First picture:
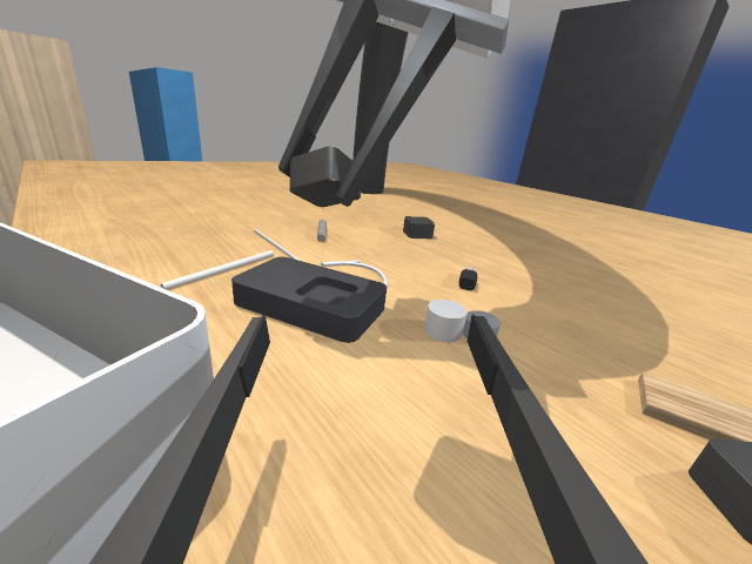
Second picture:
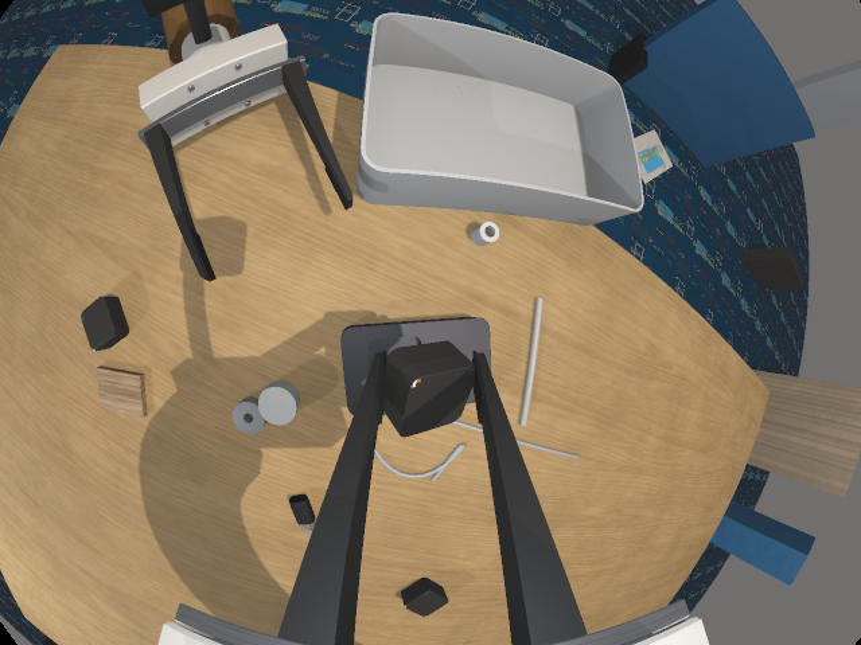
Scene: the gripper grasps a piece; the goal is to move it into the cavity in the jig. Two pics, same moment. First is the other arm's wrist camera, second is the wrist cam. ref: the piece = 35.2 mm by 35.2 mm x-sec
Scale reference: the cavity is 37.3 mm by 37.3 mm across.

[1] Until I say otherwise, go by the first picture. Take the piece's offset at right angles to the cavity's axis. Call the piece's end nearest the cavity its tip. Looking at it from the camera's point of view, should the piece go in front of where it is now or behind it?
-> behind
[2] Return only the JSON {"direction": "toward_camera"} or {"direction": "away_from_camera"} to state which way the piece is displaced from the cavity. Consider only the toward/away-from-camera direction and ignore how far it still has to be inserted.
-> {"direction": "toward_camera"}
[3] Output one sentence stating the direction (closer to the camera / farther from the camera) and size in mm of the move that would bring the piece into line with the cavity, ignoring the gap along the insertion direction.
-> Move it 7.4 mm farther from the camera.
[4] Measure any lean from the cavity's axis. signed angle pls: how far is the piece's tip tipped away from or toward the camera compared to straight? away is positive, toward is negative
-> -34.4°
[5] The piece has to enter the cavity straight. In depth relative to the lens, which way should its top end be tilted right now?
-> Toward the lens
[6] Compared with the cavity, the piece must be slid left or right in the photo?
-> Right
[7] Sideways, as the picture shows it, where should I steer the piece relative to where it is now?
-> Further right
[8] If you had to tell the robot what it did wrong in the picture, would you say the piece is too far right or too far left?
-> I'd say it's too far left.
